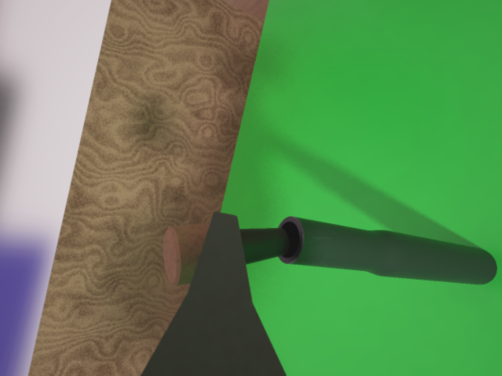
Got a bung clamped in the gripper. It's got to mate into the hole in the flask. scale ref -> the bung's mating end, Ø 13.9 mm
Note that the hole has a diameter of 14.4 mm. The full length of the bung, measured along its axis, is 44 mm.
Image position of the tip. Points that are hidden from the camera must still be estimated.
(281, 241)

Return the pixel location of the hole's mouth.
(287, 239)

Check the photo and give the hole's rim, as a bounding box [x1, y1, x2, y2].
[277, 221, 299, 258]

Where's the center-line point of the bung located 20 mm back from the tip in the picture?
(235, 247)

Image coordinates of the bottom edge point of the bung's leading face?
(282, 255)

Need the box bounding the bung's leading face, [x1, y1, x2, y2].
[273, 227, 289, 255]

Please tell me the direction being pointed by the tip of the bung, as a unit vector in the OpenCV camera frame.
[0.88, -0.03, 0.48]

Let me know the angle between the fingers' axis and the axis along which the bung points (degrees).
65.6

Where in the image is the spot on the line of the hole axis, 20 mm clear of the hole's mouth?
(243, 233)

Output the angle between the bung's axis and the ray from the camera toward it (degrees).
57.0

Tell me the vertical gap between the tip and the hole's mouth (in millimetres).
1.3

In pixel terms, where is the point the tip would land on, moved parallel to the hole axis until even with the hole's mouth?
(283, 241)

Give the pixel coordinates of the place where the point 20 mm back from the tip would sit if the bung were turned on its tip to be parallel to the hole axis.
(236, 235)

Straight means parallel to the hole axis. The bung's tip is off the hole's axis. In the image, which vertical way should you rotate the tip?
Down

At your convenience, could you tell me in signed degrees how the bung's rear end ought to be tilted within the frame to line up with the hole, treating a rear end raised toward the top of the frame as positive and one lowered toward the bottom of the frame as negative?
+12.6°

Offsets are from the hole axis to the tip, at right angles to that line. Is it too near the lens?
No
